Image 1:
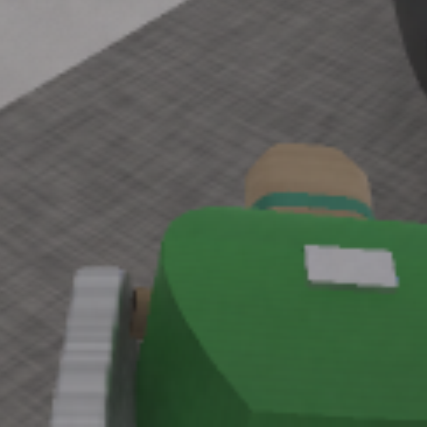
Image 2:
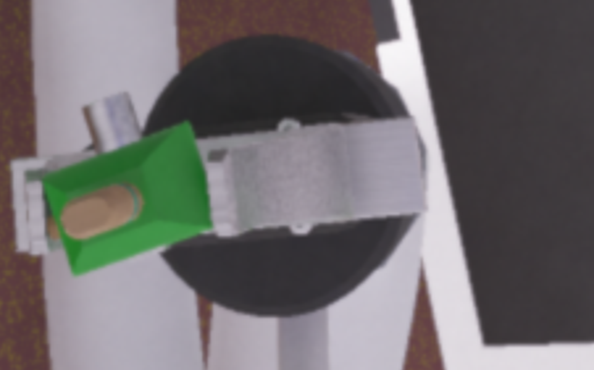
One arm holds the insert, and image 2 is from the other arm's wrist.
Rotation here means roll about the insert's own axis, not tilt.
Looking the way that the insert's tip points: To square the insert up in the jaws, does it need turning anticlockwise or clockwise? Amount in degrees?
anticlockwise, 13°

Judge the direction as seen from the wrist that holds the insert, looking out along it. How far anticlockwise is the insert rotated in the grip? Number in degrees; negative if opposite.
-13

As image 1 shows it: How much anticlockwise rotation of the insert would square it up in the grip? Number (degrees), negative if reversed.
13
